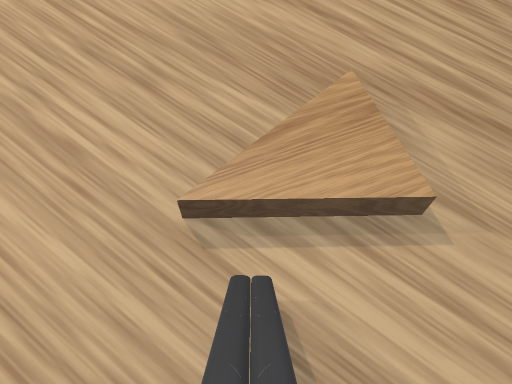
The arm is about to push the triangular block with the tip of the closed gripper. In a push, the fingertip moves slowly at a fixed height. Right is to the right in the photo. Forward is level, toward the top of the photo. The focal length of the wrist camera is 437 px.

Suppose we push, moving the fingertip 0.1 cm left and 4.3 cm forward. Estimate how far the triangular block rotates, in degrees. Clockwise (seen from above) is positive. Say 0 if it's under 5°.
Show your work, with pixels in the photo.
The push goes from (250, 287) to (249, 171).
In the photo, it goes mostly up.
The center of mass is at (321, 161).
The push's line passes left of the center of mass.
Pushing up, left of the center of mass, turns it clockwise.
Answer: 21
